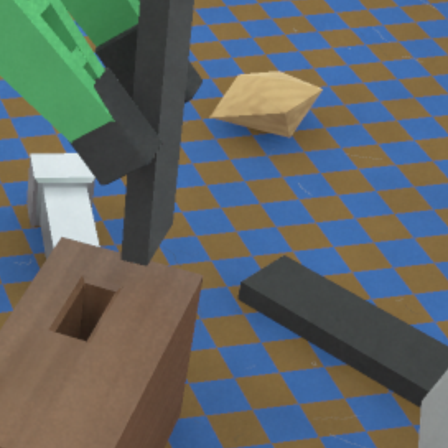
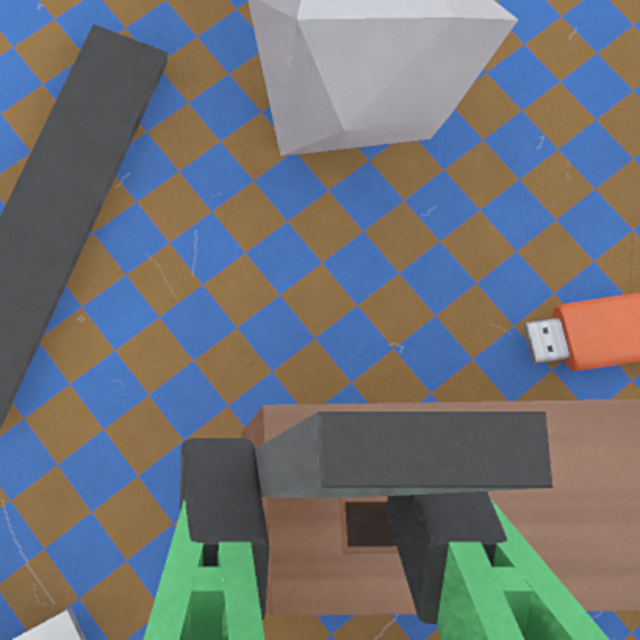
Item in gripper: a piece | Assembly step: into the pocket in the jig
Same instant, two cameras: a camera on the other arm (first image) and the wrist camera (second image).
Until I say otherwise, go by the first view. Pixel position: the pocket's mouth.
(86, 307)
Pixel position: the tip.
(147, 242)
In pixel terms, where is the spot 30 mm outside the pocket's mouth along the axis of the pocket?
(99, 189)
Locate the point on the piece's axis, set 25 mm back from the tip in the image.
(155, 141)
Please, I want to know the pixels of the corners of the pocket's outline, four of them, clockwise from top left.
(85, 278), (116, 287), (86, 338), (55, 328)
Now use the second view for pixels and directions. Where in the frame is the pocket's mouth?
(406, 523)
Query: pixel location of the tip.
(295, 478)
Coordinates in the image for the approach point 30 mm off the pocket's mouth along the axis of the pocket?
(459, 515)
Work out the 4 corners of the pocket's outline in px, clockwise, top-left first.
(345, 501), (463, 499), (468, 545), (349, 547)
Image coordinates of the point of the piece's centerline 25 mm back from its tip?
(318, 473)
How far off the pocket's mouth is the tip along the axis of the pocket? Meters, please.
0.0072 m
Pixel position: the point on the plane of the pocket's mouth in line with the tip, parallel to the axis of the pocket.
(289, 481)
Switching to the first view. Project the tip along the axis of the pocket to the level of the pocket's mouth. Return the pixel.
(143, 269)
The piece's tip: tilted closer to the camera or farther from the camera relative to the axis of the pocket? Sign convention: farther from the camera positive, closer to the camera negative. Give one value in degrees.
-1
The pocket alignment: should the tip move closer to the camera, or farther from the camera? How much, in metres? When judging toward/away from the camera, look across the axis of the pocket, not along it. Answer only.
0.0158 m closer
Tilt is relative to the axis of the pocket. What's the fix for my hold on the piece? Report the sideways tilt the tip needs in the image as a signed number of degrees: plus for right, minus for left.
-2°
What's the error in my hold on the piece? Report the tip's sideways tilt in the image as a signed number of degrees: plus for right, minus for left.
2°
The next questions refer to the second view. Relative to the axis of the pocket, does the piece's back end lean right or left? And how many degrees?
1° left
